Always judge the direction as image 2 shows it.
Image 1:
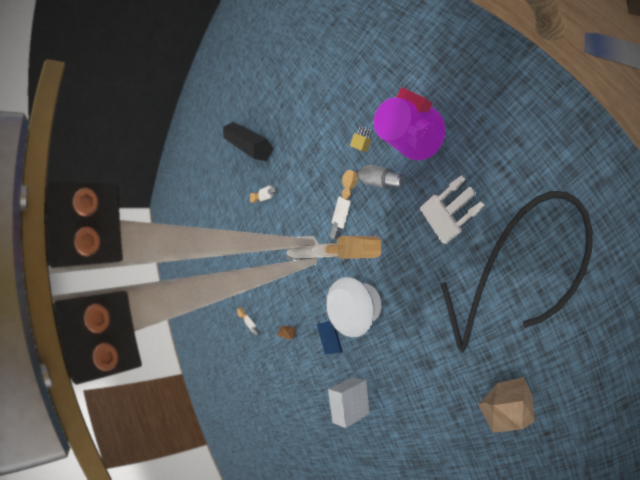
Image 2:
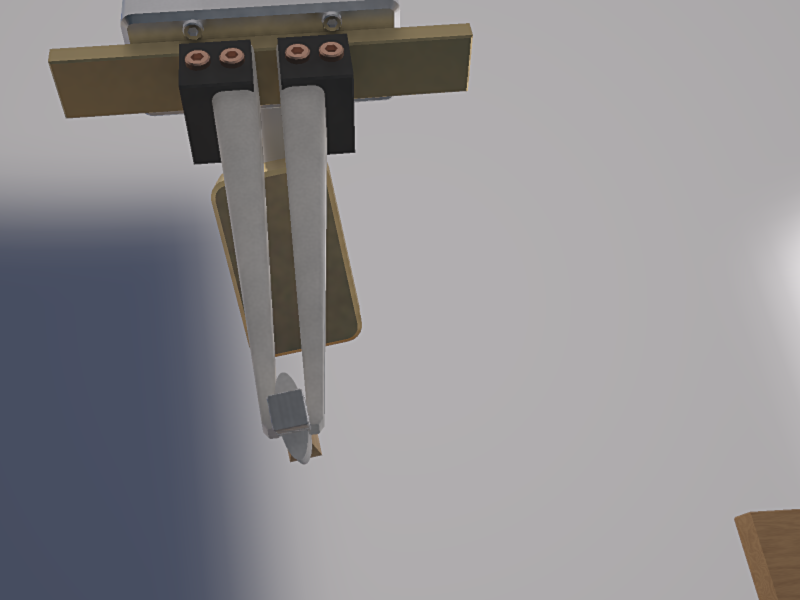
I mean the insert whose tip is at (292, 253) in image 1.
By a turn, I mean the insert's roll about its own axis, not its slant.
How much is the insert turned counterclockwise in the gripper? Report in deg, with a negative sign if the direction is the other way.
7
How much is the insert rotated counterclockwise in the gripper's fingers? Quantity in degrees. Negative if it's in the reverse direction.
7
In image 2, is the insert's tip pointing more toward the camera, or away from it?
Toward
